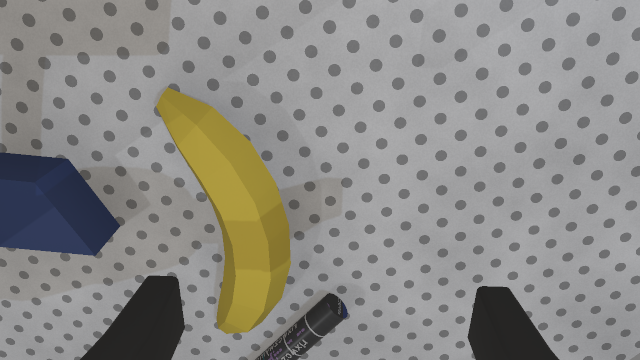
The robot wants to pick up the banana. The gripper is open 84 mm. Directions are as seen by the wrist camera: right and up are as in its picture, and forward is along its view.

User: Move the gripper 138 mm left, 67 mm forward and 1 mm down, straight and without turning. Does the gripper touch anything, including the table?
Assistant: No

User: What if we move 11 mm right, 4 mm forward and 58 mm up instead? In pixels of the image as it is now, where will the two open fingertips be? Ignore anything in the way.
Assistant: [223, 106] and [504, 113]

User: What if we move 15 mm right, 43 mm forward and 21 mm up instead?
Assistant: [253, 219] and [472, 225]
